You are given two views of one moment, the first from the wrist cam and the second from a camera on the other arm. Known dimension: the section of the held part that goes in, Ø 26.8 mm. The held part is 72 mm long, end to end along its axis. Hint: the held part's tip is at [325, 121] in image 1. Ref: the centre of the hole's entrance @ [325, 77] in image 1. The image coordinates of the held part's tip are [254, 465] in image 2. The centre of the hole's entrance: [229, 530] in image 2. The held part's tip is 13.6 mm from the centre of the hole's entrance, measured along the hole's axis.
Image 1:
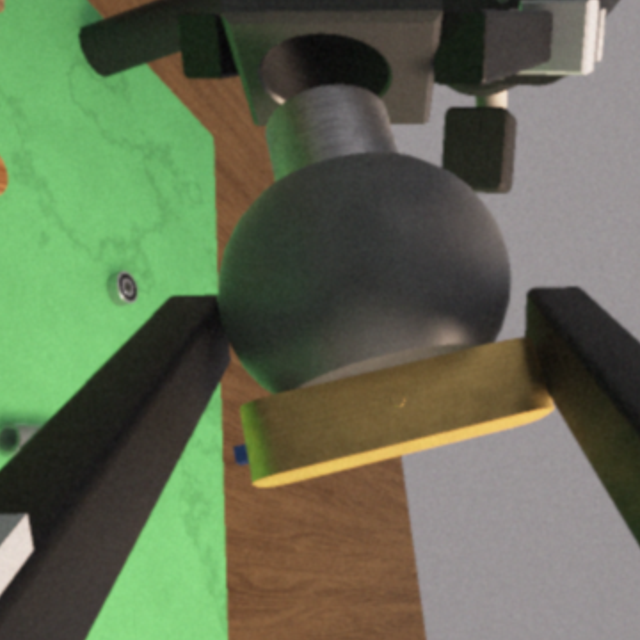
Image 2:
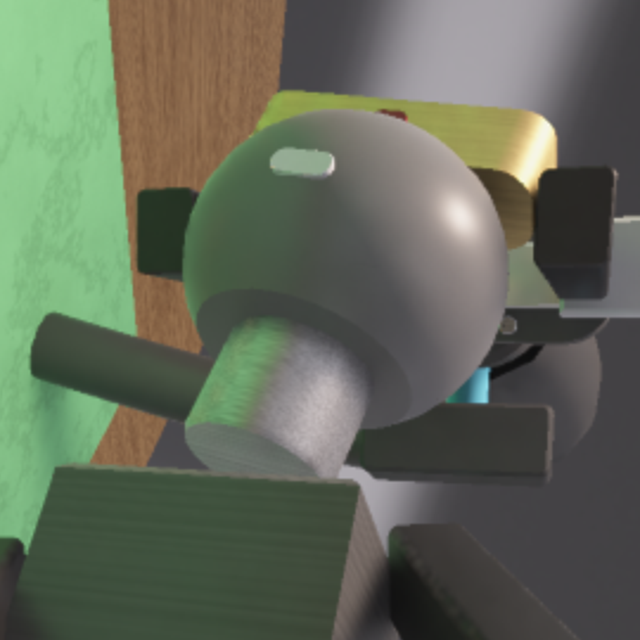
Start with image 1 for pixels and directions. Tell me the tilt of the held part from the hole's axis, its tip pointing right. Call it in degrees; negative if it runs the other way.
-12

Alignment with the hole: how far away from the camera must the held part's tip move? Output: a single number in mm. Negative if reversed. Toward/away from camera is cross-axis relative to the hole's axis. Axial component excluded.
3.3

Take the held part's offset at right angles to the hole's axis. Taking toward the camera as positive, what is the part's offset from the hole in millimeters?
3.3 mm

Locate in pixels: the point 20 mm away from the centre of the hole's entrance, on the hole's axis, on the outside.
[325, 154]

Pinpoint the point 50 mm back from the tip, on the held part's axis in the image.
[378, 336]

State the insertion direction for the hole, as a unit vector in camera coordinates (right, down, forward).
[-0.03, -0.94, 0.34]

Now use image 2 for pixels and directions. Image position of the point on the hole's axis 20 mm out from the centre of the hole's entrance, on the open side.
[255, 421]

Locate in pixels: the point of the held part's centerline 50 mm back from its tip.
[363, 232]

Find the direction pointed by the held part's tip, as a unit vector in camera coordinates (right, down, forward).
[-0.40, 0.87, -0.30]

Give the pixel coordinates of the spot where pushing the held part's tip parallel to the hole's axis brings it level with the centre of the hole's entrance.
[236, 539]

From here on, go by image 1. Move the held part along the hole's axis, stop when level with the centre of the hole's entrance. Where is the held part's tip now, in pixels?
[325, 68]

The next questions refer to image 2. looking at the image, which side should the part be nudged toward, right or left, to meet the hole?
left

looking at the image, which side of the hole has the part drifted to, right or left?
right
